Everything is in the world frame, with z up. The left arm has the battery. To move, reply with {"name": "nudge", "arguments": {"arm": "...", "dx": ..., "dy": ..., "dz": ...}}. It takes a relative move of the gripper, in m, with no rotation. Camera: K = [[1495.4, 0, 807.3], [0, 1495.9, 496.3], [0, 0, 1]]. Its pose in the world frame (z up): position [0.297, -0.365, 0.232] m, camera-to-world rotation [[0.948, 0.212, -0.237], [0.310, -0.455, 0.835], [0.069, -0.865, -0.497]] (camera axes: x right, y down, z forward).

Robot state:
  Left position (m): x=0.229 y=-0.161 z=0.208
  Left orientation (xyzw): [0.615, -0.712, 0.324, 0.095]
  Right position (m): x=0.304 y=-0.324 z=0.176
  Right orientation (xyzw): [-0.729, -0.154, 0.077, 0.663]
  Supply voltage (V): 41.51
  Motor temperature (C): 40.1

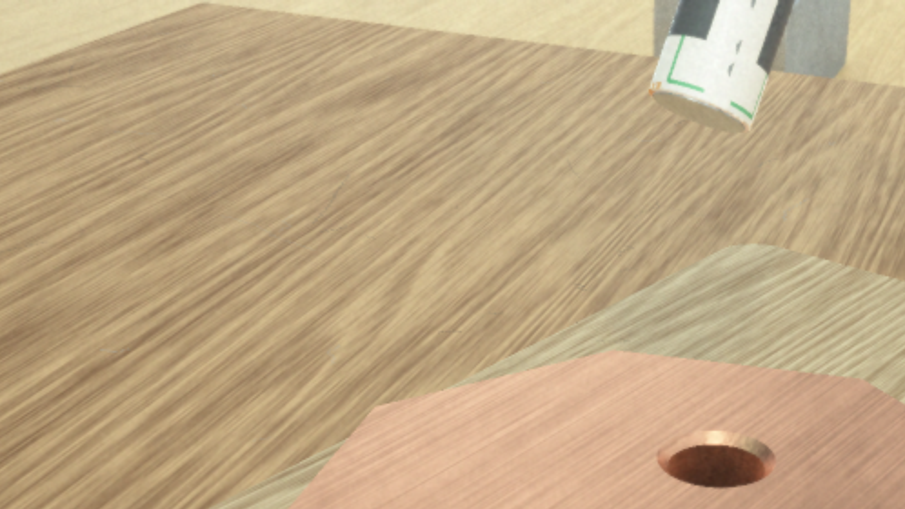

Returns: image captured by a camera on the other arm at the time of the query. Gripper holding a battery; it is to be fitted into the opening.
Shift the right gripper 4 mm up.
{"name": "nudge", "arguments": {"arm": "right", "dx": 0.000, "dy": 0.000, "dz": 0.004}}
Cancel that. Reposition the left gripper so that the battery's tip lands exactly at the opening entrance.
{"name": "nudge", "arguments": {"arm": "left", "dx": 0.004, "dy": 0.001, "dz": -0.052}}
